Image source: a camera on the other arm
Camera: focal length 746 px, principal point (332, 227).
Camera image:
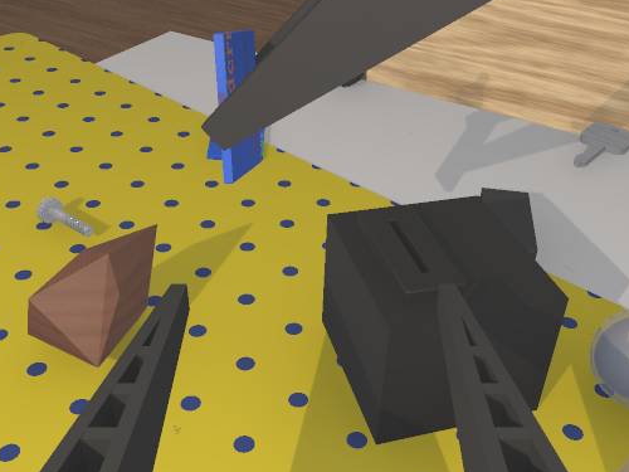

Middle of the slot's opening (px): (408, 244)
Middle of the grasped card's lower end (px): (243, 172)
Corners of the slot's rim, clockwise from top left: (388, 220), (396, 219), (430, 270), (422, 272)
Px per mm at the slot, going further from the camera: 2.2
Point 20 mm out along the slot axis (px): (416, 179)
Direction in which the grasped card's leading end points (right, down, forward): [0.03, 0.96, 0.28]
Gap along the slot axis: 25.4 mm
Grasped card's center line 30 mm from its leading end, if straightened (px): (241, 49)
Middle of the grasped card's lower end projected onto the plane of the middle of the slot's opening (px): (245, 259)

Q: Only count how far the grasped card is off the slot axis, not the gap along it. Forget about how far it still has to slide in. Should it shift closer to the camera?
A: No

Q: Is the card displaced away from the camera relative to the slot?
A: No

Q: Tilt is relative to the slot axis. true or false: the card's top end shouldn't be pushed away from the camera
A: true

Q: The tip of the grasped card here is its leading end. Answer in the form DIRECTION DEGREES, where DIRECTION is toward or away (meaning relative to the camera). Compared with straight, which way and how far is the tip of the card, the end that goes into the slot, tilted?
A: toward 17

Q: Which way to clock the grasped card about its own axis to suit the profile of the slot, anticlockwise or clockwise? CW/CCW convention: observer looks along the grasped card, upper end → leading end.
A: Anticlockwise

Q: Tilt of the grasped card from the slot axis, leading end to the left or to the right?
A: Right

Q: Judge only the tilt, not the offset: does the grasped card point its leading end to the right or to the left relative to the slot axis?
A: Right
